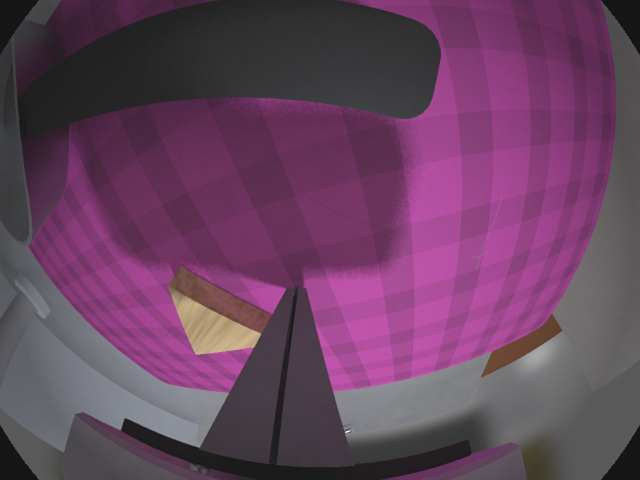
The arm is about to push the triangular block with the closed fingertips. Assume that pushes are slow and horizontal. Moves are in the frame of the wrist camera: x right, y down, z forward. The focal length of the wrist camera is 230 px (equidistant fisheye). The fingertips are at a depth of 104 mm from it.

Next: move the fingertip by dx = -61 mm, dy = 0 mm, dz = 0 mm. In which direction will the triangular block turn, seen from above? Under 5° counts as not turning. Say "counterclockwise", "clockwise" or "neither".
counterclockwise
